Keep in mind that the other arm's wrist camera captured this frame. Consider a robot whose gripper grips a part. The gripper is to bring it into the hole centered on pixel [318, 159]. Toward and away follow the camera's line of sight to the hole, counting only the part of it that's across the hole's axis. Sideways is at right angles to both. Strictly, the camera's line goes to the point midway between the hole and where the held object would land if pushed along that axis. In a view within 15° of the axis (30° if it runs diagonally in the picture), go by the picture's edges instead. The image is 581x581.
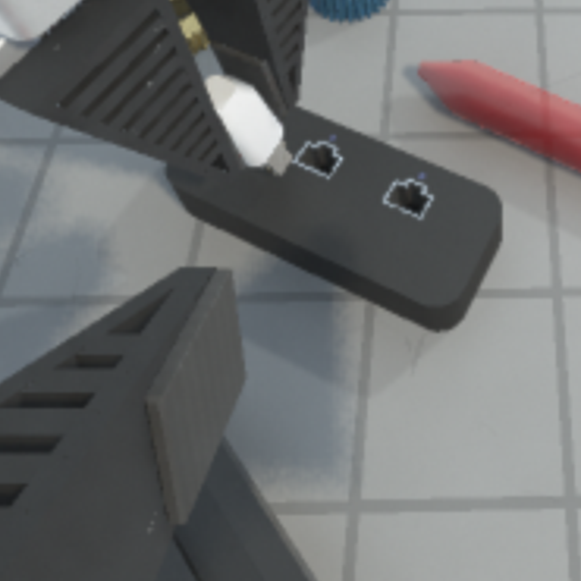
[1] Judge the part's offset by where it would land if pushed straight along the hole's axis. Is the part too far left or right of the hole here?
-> left

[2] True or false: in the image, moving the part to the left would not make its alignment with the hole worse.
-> False

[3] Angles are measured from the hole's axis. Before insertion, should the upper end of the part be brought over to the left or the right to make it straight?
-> right

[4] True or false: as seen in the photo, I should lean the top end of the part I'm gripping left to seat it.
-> False

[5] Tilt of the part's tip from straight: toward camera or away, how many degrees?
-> Away, 7°
